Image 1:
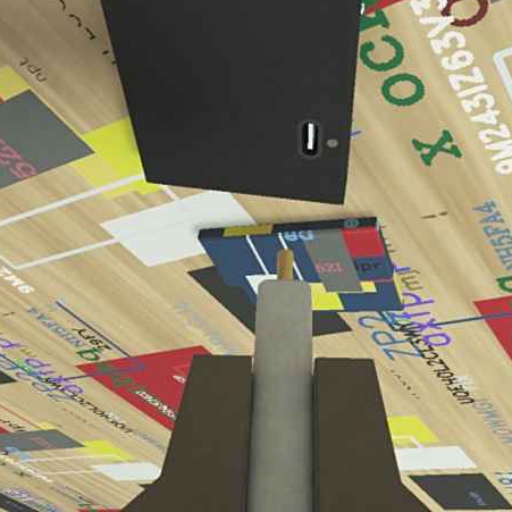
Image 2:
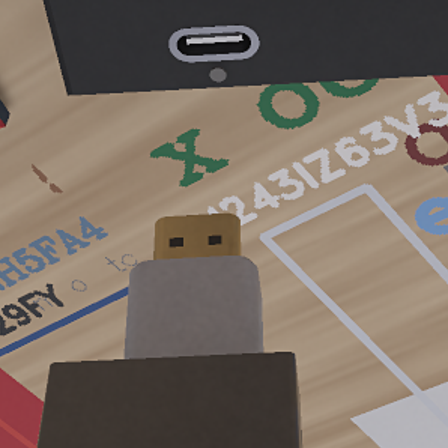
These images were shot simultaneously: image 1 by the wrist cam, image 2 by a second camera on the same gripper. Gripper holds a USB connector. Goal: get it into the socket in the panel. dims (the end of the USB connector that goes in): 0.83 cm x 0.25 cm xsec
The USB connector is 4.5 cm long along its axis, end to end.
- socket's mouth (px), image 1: [309, 139]
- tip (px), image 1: [285, 264]
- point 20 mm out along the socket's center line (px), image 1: [294, 220]
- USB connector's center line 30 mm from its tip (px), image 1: [281, 448]
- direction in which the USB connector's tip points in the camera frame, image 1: [0.02, -0.71, 0.70]
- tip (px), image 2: [197, 221]
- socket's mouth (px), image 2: [213, 43]
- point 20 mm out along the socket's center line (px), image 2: [199, 155]
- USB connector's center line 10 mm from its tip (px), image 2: [196, 309]
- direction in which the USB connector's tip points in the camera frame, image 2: [0.02, -0.71, 0.70]
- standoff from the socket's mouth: 30 mm
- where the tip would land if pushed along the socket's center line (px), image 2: [218, 43]
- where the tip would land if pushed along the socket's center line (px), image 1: [310, 137]

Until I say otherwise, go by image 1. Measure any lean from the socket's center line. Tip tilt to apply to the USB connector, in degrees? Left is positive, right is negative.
-8°

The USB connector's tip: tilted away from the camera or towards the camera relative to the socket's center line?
away

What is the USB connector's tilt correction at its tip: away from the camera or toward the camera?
The tip needs 4° toward the camera.

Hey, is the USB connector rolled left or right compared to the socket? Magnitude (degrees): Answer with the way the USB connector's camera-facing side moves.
right, 1°

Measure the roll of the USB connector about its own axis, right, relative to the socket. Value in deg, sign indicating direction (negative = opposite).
1

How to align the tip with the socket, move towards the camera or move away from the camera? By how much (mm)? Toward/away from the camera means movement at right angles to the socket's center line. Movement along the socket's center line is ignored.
away, 1 mm
